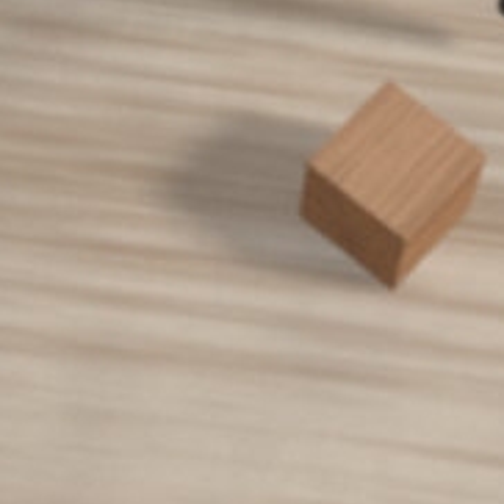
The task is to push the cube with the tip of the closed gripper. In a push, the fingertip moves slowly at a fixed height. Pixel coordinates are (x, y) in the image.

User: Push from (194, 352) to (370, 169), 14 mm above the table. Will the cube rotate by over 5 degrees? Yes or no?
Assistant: Yes
